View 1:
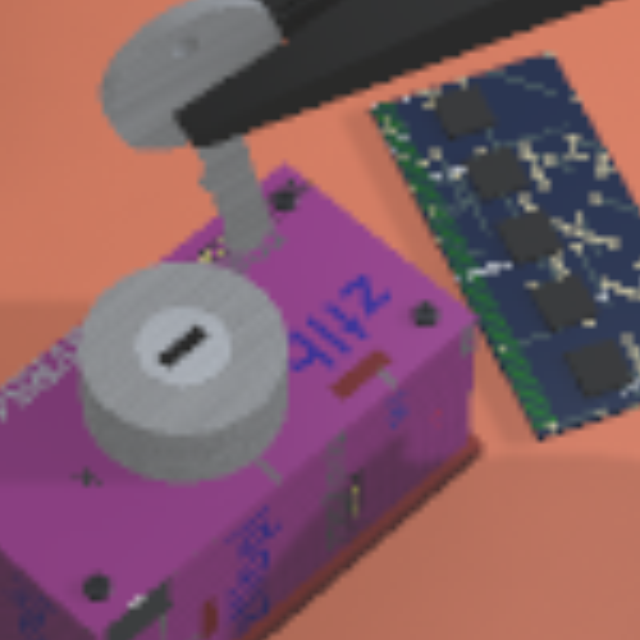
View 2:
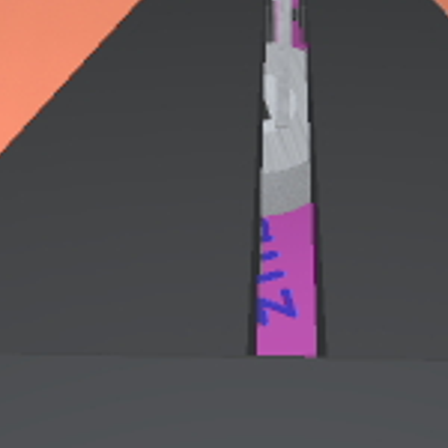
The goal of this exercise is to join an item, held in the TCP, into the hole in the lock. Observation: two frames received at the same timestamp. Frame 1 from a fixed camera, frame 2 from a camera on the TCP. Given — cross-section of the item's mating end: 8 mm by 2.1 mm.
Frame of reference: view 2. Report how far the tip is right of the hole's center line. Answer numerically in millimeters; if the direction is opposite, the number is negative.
4.0
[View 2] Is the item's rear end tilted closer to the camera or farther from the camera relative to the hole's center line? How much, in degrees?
10.4° farther
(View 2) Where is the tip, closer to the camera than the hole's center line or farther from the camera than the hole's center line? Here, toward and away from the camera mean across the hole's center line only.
closer
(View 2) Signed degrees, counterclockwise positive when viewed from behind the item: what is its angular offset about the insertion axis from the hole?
-15.9
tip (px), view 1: [249, 244]
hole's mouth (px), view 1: [182, 346]
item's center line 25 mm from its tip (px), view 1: [218, 152]
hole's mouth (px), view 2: [258, 103]
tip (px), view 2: [282, 123]
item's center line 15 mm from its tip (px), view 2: [283, 50]
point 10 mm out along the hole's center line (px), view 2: [257, 66]
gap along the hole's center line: 11.1 mm
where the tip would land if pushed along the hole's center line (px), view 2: [282, 164]
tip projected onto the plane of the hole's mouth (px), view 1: [249, 288]
